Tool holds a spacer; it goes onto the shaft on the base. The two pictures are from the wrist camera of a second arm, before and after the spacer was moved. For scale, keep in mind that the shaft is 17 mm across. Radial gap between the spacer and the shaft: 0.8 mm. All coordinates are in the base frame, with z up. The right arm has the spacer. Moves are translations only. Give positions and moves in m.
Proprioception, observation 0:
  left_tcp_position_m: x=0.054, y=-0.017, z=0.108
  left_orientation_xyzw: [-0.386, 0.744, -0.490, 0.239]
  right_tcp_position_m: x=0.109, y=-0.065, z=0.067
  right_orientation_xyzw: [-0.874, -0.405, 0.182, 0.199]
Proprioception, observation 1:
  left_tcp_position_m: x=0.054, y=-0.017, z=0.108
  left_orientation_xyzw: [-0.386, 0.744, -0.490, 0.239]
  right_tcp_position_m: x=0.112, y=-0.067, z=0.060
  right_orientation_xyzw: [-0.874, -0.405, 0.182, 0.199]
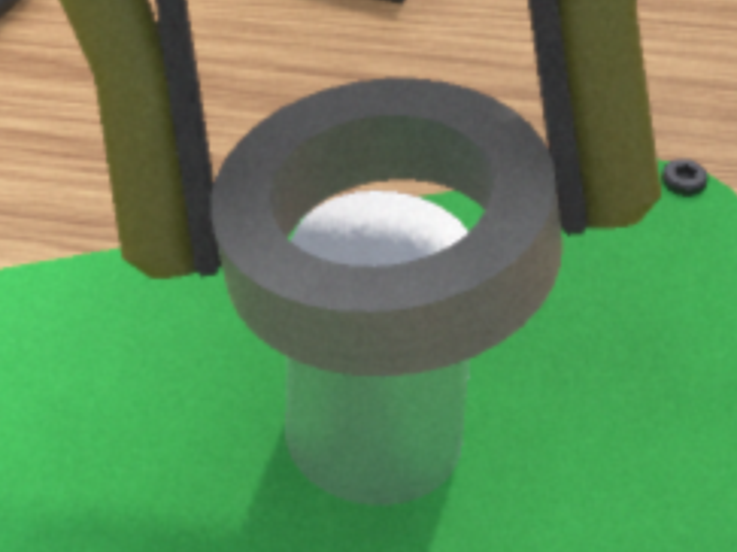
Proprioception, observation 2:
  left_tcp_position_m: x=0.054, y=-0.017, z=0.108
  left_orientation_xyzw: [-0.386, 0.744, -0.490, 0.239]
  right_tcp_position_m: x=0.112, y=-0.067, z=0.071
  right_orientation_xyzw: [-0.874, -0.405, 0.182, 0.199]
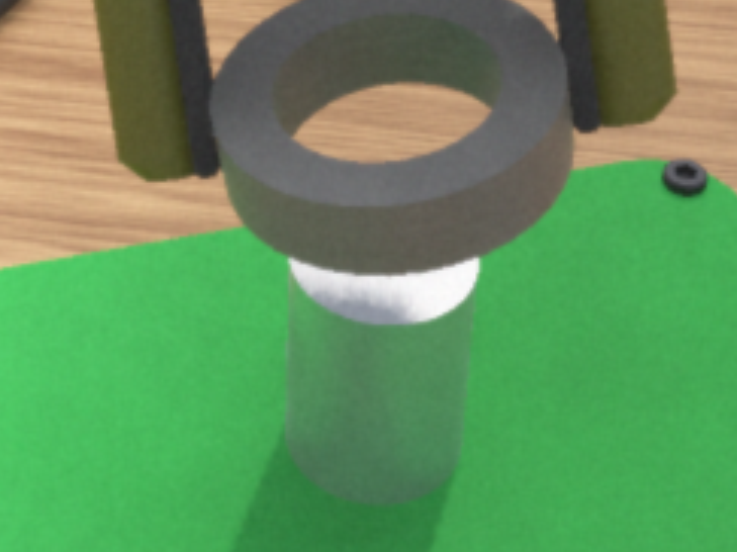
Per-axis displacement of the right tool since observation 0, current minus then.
x=0.003, y=-0.002, z=0.004

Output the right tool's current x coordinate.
0.112

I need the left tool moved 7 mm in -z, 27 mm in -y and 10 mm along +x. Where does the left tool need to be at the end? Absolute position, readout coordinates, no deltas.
x=0.064, y=-0.044, z=0.101

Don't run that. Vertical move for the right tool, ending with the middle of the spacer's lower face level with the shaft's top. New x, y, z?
x=0.112, y=-0.067, z=0.050
